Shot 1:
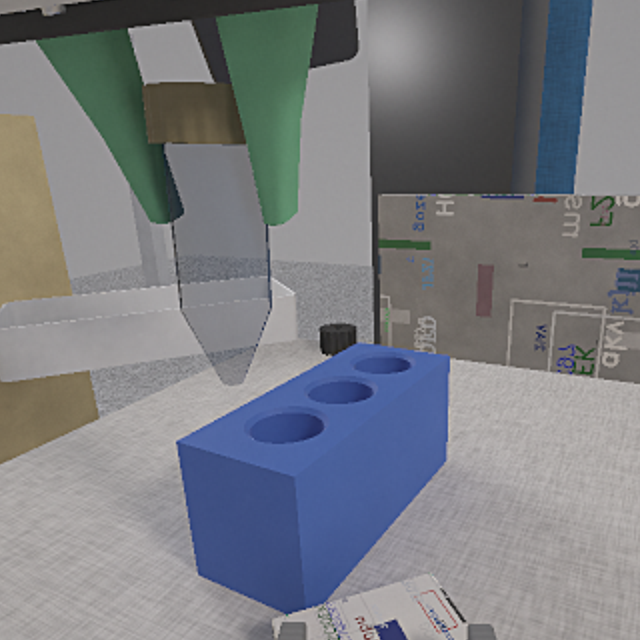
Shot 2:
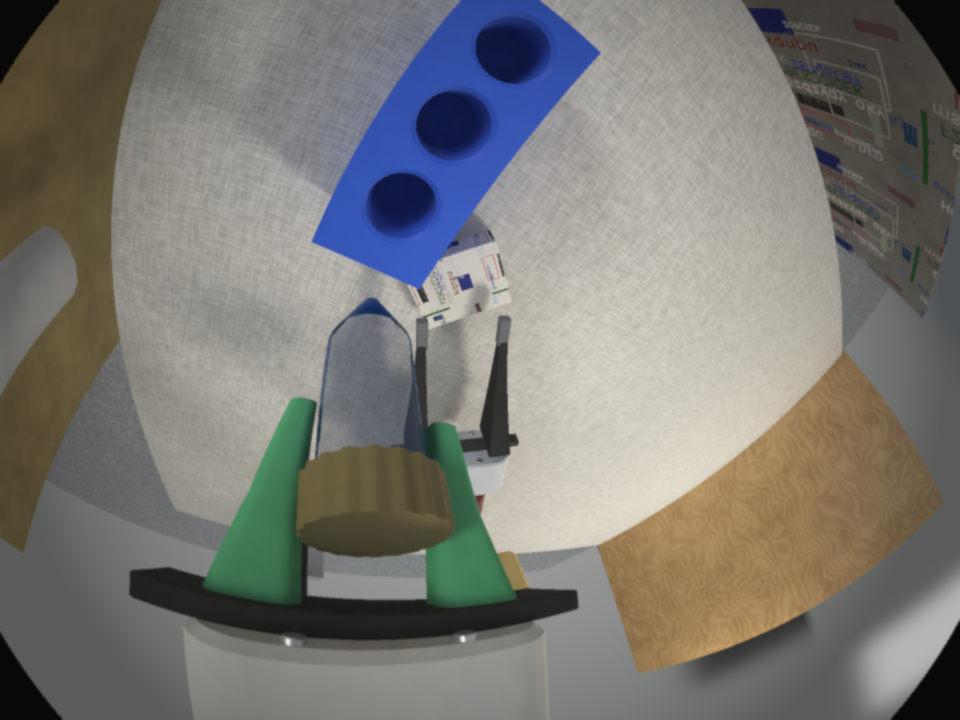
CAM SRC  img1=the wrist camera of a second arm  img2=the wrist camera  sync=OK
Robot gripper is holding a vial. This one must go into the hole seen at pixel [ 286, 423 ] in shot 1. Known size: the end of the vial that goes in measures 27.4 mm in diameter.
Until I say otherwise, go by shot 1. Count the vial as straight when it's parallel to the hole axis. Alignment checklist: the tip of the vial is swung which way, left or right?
left
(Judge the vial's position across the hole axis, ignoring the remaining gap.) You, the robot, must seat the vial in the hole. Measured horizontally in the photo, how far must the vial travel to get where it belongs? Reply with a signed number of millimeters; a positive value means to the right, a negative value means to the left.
+17.1 mm
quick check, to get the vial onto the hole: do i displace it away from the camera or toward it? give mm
away from the camera, 24.9 mm
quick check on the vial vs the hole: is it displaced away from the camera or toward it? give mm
toward the camera, 24.9 mm
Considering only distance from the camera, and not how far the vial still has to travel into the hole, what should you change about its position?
Move it farther from the camera
